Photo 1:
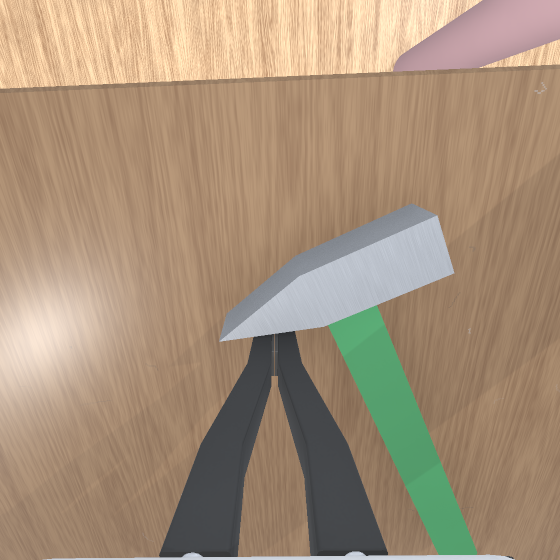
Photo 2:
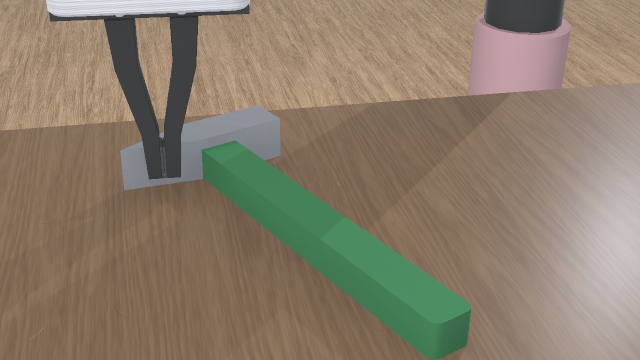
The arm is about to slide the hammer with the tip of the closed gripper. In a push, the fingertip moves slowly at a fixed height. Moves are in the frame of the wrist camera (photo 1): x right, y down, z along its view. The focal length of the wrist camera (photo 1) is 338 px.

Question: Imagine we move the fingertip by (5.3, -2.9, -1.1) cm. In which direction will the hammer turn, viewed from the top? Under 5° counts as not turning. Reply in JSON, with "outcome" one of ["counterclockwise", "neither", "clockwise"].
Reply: {"outcome": "neither"}

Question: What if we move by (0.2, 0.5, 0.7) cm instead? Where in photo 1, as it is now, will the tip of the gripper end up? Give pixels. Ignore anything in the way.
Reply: (278, 345)

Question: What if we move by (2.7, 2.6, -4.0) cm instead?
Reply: (340, 418)

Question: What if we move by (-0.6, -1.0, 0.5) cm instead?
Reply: (264, 318)

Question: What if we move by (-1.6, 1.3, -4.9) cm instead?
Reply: (232, 395)
